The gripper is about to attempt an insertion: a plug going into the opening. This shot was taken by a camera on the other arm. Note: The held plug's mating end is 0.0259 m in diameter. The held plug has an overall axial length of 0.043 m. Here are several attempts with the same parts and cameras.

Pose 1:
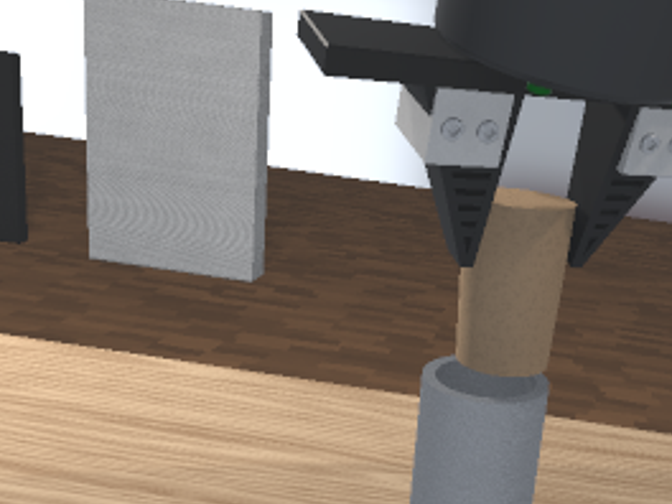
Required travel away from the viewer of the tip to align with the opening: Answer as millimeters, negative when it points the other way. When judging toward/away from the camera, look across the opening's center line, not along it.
-1.9
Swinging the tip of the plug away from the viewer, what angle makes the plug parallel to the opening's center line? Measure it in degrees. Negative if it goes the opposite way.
1
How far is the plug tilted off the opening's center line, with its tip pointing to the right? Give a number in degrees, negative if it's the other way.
0

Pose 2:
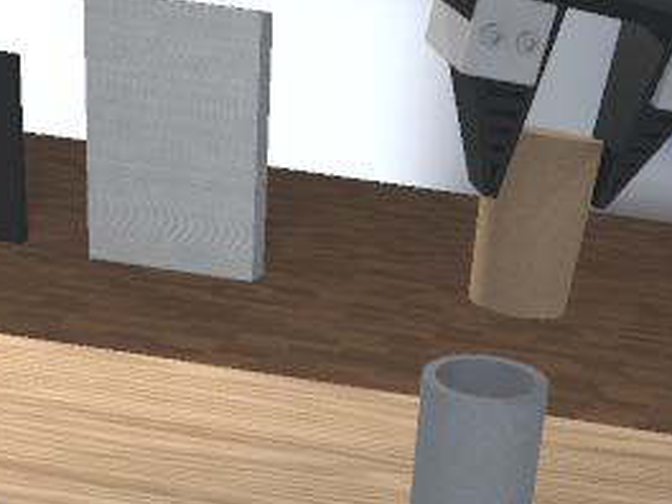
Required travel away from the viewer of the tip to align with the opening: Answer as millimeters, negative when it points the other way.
3.3
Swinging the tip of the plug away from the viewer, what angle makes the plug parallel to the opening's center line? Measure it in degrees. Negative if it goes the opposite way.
2
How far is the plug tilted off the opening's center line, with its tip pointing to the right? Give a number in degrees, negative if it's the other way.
-3

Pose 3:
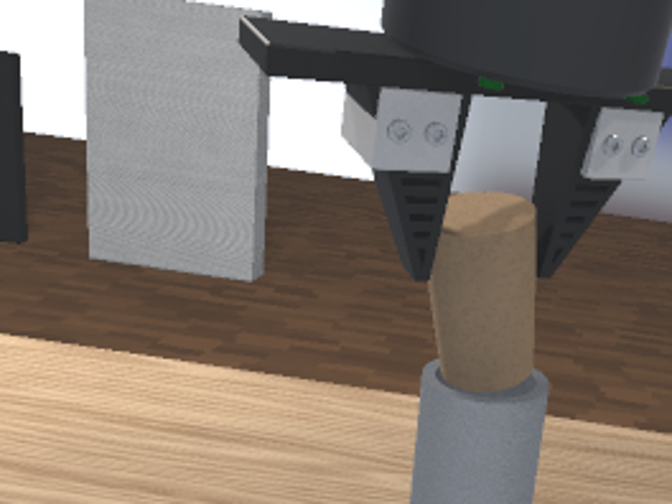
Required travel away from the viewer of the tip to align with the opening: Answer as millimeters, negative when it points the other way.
-0.1
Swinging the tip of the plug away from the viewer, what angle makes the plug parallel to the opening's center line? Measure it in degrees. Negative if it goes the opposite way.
-11
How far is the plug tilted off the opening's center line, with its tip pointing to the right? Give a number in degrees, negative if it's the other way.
9

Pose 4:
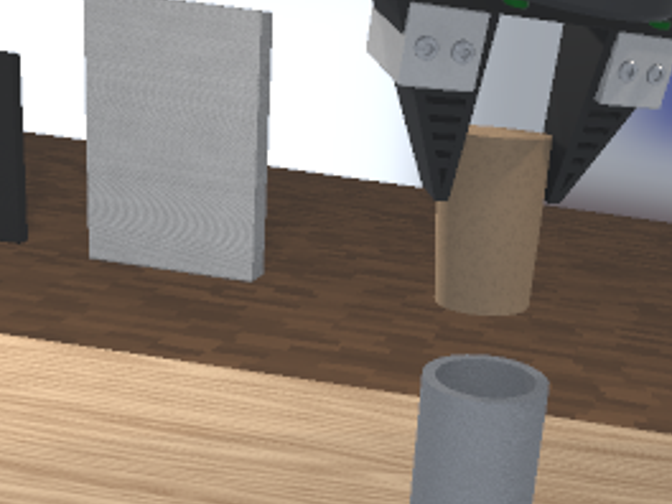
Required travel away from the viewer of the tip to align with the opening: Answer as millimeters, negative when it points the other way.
-1.3
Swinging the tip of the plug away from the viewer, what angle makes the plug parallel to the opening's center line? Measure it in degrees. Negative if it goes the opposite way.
1
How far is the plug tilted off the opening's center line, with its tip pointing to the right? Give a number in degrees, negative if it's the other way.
2

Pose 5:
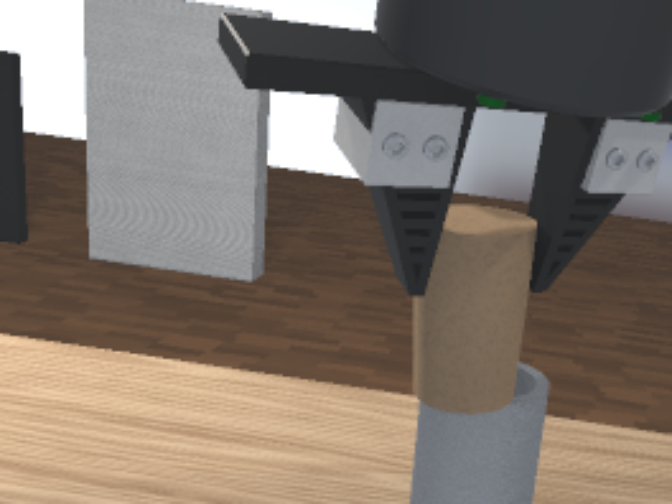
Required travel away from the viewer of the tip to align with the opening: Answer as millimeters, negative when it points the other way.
16.9
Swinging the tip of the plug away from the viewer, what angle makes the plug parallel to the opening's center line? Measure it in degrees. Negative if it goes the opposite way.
-2
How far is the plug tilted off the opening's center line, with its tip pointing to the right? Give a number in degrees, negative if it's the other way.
2

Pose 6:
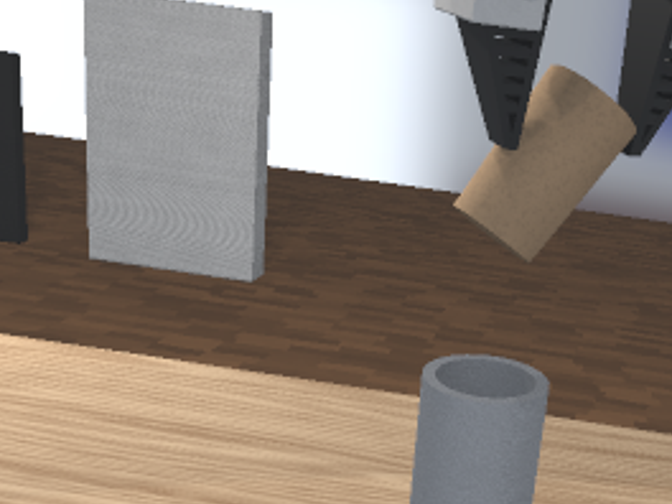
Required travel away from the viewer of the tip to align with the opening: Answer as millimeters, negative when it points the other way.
-5.1
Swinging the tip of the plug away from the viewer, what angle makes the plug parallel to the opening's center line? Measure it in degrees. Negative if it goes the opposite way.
16
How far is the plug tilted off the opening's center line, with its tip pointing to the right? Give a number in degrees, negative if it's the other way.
-30

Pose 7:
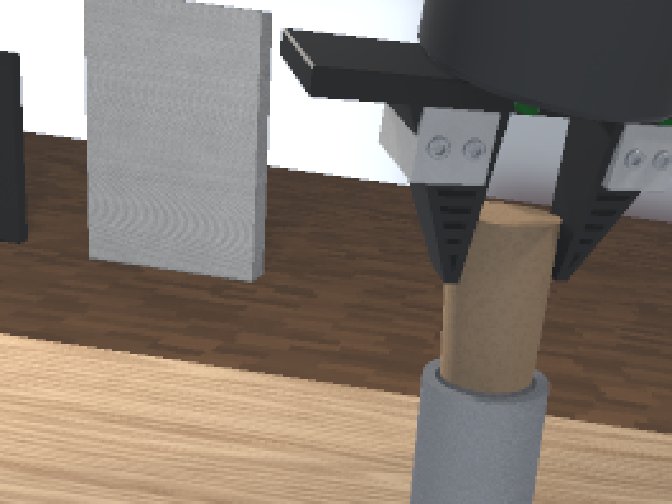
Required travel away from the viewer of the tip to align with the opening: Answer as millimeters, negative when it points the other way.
0.0
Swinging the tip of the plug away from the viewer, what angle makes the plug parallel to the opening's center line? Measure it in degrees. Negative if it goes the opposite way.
0
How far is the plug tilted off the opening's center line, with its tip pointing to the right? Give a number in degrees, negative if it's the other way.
0

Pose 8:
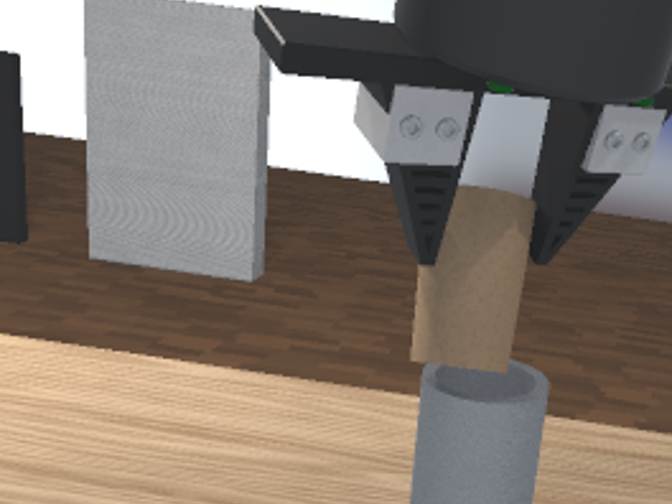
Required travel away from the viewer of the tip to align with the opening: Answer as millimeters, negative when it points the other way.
9.5
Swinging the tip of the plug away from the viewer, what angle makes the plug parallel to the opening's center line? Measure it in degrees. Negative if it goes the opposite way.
21
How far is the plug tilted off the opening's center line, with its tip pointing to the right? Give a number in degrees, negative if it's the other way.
-1
